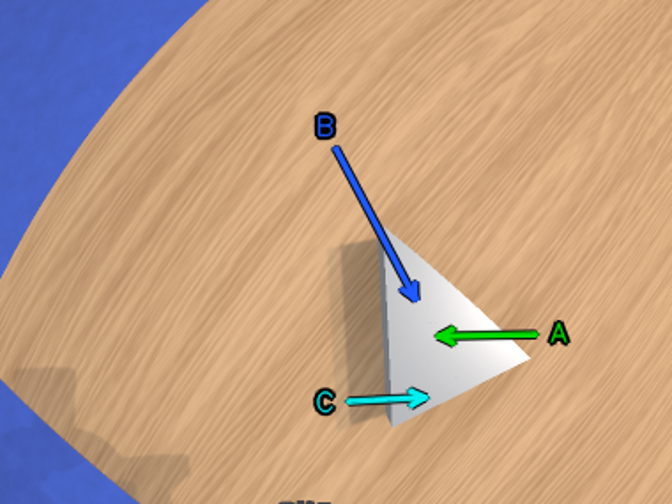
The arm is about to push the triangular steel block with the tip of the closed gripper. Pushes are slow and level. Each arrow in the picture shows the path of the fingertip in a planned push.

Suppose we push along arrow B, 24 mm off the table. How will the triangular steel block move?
It slides along with almost no turn.
